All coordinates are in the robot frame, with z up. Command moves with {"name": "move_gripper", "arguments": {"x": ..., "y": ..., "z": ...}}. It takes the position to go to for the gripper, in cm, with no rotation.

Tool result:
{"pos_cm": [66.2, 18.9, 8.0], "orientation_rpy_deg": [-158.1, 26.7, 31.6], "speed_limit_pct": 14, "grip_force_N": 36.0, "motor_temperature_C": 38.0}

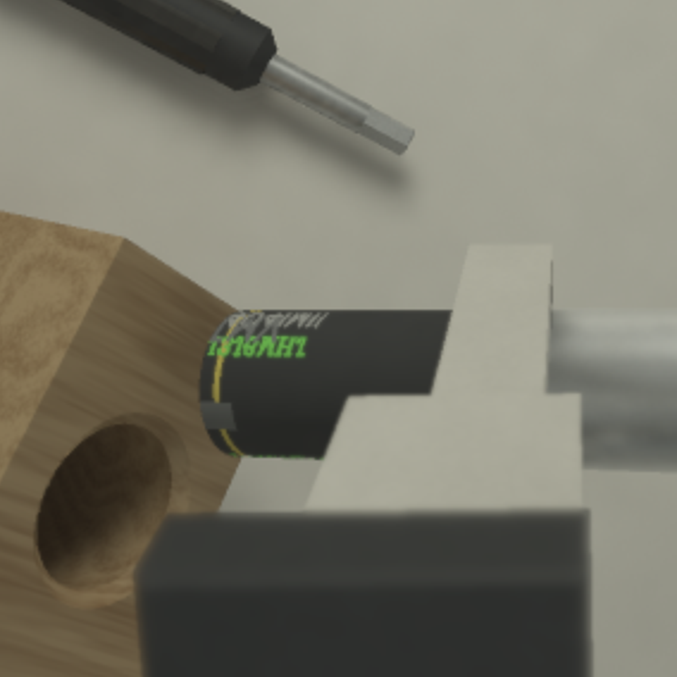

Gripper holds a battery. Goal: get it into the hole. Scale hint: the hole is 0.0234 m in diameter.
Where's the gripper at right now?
[66.2, 18.9, 8.0]
